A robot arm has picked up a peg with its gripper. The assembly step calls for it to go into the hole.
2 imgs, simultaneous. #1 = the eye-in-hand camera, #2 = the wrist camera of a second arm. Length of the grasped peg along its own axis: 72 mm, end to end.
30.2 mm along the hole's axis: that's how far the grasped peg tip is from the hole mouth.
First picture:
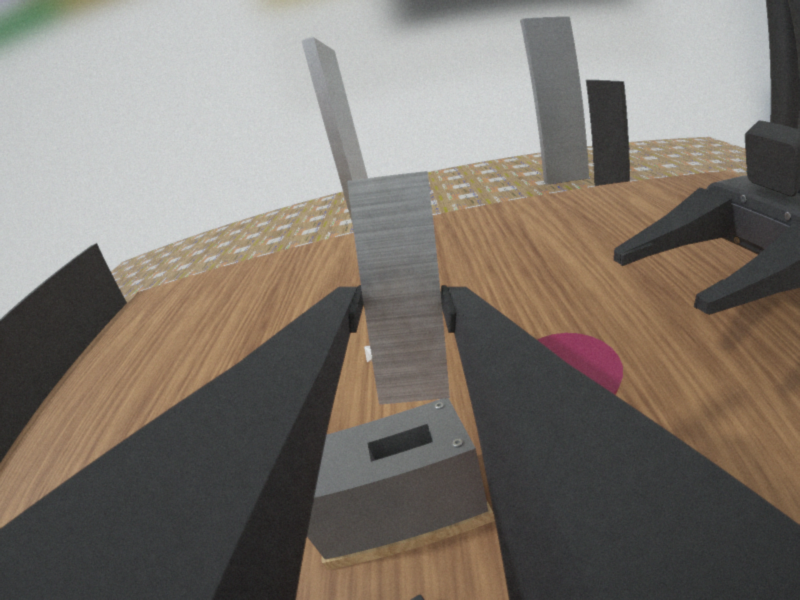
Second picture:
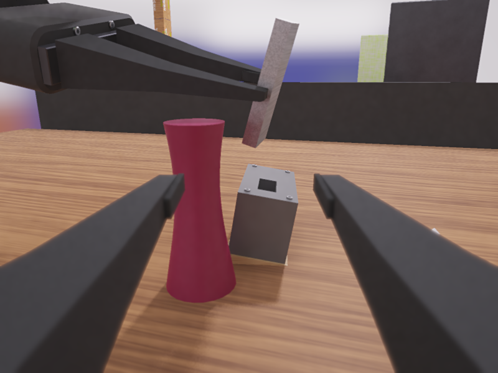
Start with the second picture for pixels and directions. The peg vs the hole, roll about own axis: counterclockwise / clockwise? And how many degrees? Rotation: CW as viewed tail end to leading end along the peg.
clockwise, 11°
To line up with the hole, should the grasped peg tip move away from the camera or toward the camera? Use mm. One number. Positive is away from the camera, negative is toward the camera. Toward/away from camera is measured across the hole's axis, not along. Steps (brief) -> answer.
The second picture: leading end at [254, 140], hole at [267, 185]
The first picture: leading end at [414, 395], hole at [400, 442]
Let g be the gap along the axis, d the offset away from the second picture's camera, and s the offset to the right in the second picture
s ≈ -13.9 mm
In the second picture it looks 25.9 mm out along the axis: 0.96 g + 0.28 d + 0.01 s = 25.9
In the first picture it looks 10.0 mm across the axis (right is positive): -1.0 d + 0.03 s = 10.0
Solving: g = 30.2 mm, d = -10.4 mm
Answer: 10.4
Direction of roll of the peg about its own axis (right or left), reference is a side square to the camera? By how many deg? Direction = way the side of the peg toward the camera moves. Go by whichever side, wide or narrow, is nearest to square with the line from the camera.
left, 12°
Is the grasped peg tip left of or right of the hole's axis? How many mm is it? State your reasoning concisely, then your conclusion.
Leading end at [254, 140], hole at [267, 185]
Gap along the axis ≈ 30.2 mm
Pushed straight in, it lands at [246, 185]
Its miss has a component of 20.8 px left
Scale that way ≈ 1.49 px/mm
Offset = 20.8 / 1.49 = 14.0 mm
Answer: left, 14.0 mm
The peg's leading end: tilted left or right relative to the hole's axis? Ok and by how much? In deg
left, 6°
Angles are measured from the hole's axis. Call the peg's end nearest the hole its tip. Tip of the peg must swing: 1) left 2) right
2
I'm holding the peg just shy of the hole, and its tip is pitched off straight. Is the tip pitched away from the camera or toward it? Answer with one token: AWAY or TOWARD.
AWAY
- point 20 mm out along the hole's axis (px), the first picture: [386, 405]
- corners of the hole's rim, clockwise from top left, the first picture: [367, 442], [427, 423], [434, 441], [370, 461]
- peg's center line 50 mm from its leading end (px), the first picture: [396, 247]
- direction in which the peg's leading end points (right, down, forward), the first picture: [0.12, 0.97, 0.23]
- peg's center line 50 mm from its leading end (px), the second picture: [276, 61]
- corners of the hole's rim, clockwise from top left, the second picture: [259, 178], [276, 181], [276, 192], [257, 189]
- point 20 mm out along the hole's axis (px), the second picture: [272, 156]
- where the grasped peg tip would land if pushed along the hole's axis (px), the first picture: [432, 455]
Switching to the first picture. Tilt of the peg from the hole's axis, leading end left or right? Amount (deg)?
left, 9°
